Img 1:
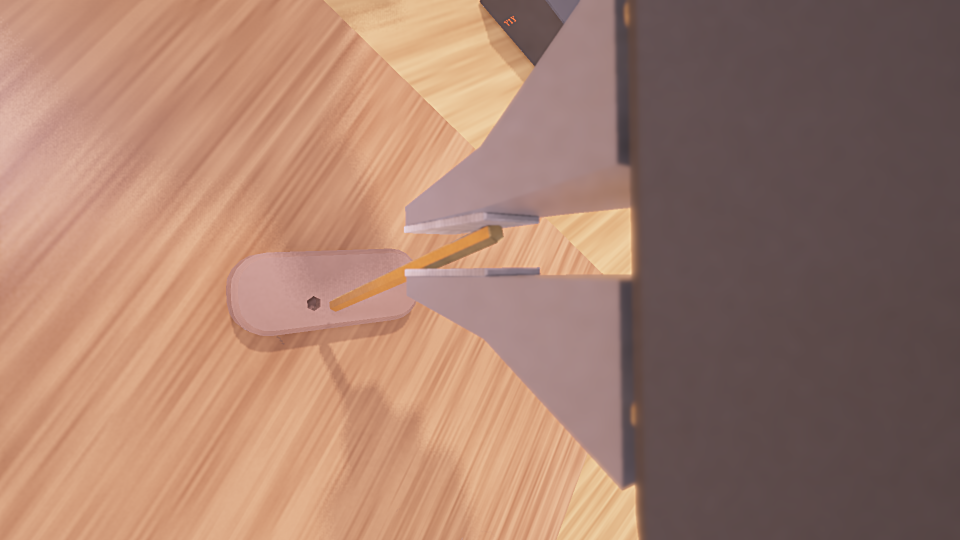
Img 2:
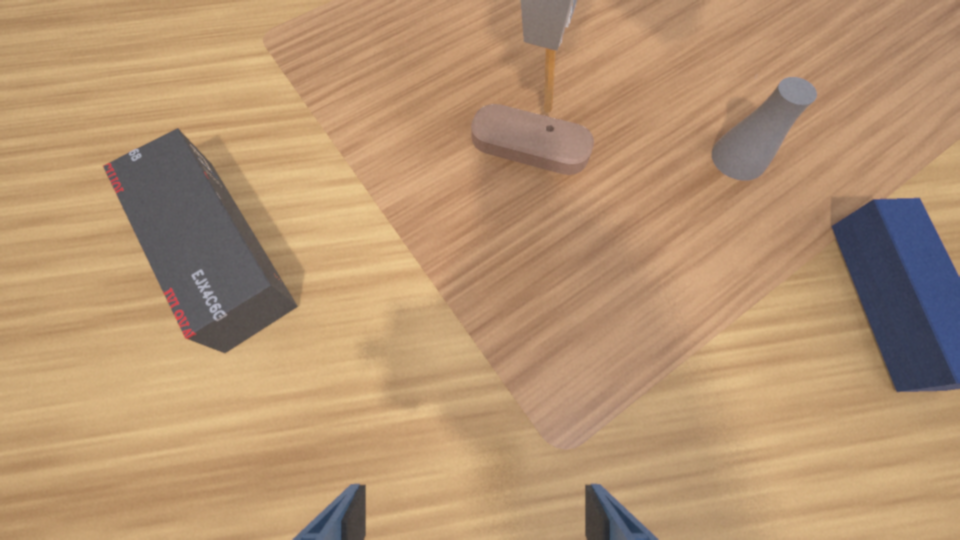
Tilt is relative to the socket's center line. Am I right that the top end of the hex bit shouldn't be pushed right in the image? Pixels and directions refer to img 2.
No
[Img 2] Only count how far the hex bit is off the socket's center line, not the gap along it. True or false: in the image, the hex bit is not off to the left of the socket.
False
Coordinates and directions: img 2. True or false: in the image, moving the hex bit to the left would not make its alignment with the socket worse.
False
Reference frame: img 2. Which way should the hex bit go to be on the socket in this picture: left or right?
right
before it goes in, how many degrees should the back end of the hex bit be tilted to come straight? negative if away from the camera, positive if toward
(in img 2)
-12°
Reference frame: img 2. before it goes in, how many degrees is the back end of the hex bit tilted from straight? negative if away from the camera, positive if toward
+12°
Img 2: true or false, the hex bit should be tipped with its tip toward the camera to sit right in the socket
true
